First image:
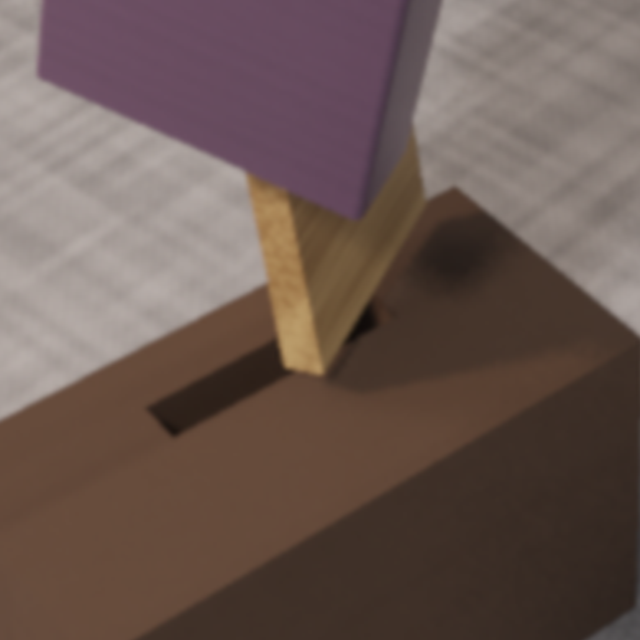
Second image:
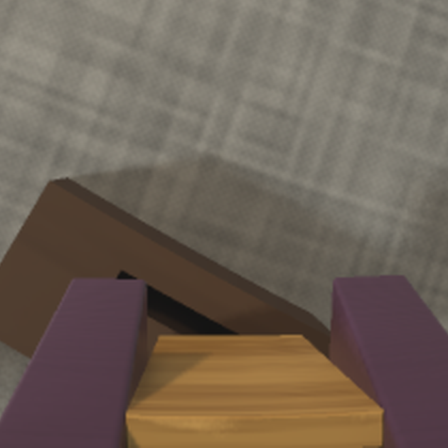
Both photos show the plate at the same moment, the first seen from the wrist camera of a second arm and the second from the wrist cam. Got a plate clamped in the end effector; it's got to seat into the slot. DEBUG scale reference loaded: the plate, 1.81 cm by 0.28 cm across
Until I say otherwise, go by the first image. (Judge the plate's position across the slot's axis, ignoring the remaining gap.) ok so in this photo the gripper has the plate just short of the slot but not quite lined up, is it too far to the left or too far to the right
too far to the right

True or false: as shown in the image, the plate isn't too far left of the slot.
True

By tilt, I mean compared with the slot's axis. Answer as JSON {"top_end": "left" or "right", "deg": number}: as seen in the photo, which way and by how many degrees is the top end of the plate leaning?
{"top_end": "left", "deg": 6}

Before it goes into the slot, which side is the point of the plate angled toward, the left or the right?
It's angled toward the right.

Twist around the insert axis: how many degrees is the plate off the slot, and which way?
30°, counterclockwise

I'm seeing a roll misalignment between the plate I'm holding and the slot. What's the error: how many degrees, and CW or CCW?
30° CCW

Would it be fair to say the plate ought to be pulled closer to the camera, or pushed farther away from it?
pulled

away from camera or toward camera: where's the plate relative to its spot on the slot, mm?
away from camera, 4 mm

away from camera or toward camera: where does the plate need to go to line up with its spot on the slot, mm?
toward camera, 4 mm
